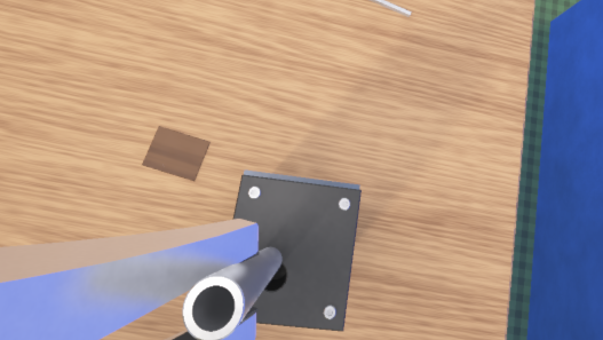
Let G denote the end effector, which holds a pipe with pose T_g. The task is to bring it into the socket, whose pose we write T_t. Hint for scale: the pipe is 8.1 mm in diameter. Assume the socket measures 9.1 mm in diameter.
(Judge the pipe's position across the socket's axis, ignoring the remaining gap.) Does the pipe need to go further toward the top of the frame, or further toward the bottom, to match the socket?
Further toward the bottom
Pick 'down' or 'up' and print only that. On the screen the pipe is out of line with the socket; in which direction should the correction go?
down
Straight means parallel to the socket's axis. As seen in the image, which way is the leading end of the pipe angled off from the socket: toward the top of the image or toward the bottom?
bottom
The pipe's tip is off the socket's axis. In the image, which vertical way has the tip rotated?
Down
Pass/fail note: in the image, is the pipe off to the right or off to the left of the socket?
Off to the left
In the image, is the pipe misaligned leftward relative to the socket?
Yes
